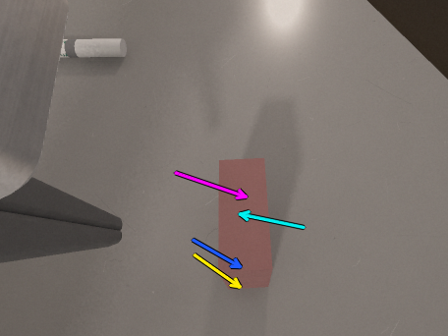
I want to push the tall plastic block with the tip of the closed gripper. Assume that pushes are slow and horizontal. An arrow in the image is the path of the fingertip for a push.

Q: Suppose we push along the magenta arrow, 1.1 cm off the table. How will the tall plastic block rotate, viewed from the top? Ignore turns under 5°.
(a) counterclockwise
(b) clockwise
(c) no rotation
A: b
